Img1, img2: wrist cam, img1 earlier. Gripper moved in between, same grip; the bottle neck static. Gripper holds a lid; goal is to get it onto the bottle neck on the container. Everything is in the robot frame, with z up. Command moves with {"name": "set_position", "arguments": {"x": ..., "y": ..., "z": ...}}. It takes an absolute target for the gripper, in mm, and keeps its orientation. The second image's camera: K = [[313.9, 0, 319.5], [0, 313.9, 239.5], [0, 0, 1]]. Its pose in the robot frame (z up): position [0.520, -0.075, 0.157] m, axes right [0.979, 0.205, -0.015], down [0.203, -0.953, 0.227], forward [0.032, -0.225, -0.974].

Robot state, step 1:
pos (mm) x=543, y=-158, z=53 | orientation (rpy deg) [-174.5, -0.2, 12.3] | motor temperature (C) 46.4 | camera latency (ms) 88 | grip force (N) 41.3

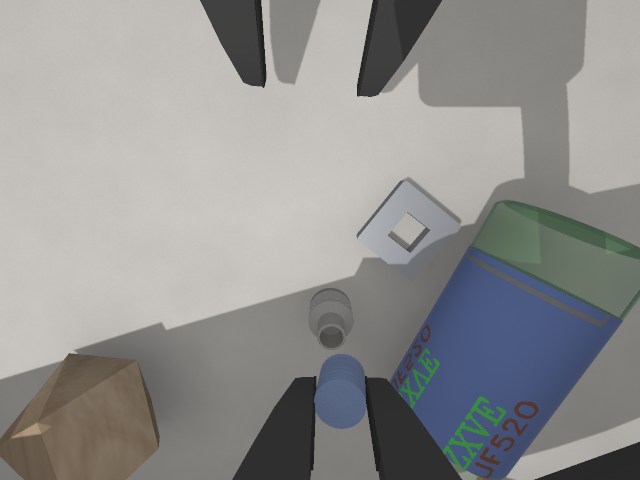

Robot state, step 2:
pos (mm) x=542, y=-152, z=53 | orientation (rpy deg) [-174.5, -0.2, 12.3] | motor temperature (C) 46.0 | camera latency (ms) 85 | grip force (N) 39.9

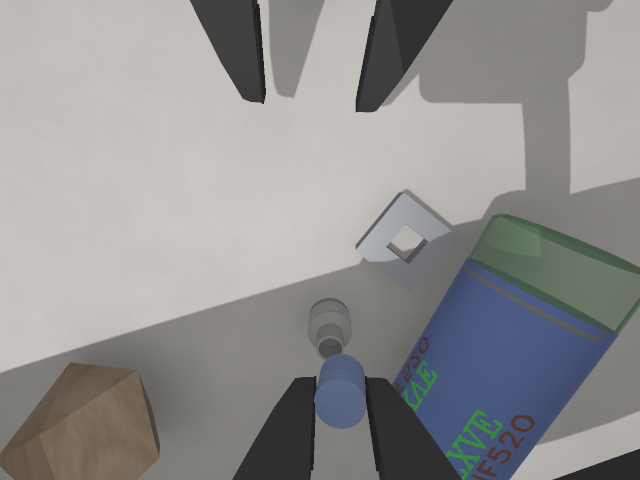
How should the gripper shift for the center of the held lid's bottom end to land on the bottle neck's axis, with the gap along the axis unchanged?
{"name": "set_position", "arguments": {"x": 537, "y": -152, "z": 53}}
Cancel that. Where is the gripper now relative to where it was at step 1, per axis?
x=-1, y=6, z=0
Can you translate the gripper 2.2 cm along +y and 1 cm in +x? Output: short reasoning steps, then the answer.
Now at x=542, y=-152, z=53
Move by x=10, y=22, z=0
x: 542 + 10 = 552
y: -152 + 22 = -130
z: 53 + 0 = 53
So: {"name": "set_position", "arguments": {"x": 552, "y": -130, "z": 53}}
